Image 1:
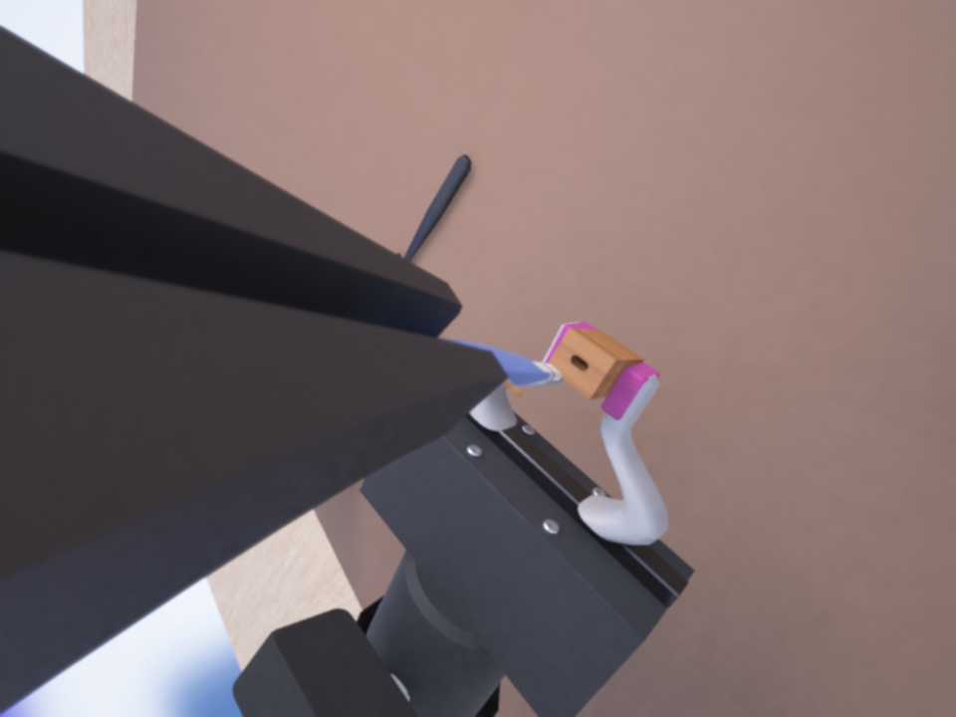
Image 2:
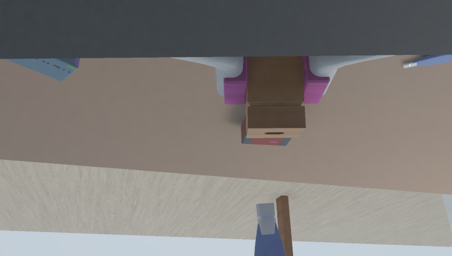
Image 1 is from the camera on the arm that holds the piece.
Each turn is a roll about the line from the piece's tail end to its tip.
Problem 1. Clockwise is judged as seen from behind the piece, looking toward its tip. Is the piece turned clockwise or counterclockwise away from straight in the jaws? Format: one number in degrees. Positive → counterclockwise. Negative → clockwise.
17
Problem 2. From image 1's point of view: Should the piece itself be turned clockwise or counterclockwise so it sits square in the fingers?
Clockwise
